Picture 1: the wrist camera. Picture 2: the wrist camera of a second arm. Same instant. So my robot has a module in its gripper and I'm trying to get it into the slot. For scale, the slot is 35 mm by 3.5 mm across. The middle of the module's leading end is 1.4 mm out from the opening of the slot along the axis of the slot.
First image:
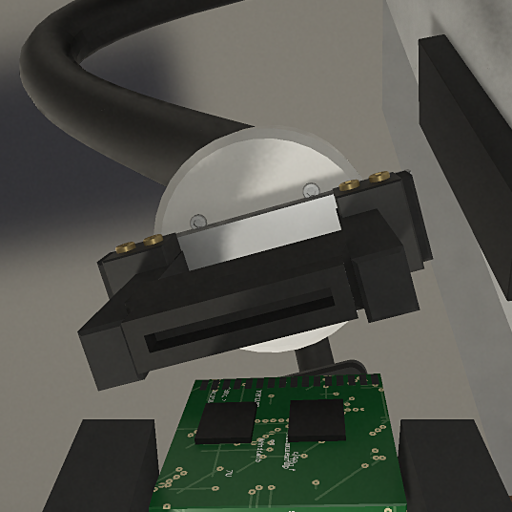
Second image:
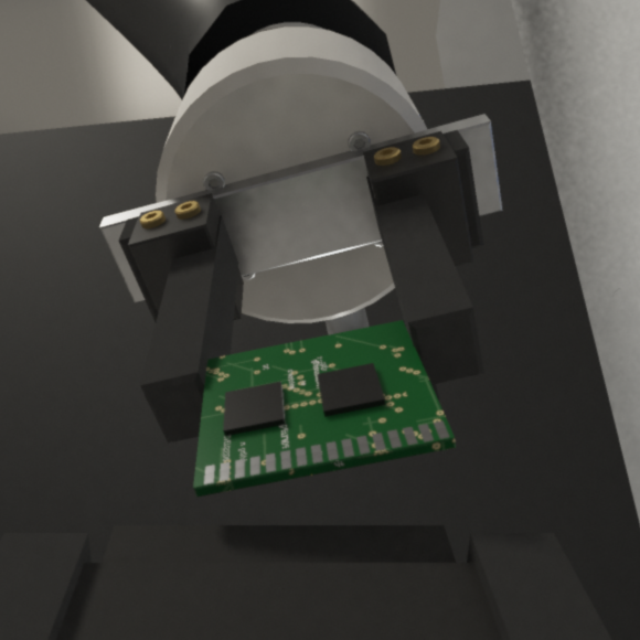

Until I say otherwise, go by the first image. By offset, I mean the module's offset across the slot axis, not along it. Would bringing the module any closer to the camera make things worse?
No
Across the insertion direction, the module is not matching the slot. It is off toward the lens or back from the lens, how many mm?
Back from the lens, 8.8 mm.
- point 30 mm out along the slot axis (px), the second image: [279, 435]
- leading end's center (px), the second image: [323, 468]
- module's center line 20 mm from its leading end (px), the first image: [280, 446]
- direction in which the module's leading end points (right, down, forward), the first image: [0.08, -0.25, 0.96]
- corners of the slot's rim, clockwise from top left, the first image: [143, 335], [330, 287], [335, 305], [149, 353]
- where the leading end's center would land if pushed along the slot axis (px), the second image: [324, 475]
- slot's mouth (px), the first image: [238, 320]
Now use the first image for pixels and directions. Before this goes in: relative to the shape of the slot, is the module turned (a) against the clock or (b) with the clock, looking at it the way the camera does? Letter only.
b
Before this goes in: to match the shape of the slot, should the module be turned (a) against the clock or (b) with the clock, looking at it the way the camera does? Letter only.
a
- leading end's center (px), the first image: [286, 380]
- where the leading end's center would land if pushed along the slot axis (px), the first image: [287, 376]
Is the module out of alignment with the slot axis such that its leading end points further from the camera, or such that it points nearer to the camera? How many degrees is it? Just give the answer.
4° nearer
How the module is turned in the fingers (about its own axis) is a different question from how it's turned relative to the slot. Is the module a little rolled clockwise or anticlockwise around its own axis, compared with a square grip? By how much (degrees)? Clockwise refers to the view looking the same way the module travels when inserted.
4° anticlockwise
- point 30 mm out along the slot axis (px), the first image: [214, 397]
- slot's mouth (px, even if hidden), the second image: [279, 557]
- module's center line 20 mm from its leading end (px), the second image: [311, 385]
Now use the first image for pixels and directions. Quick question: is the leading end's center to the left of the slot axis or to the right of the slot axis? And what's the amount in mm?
10.5 mm right
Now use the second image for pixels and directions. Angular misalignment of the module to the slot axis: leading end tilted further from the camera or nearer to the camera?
further
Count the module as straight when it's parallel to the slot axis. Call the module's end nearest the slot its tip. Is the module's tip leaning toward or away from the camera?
It's leaning away from the camera.
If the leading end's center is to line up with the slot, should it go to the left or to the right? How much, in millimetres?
6.2 mm left
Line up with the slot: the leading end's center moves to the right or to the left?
left
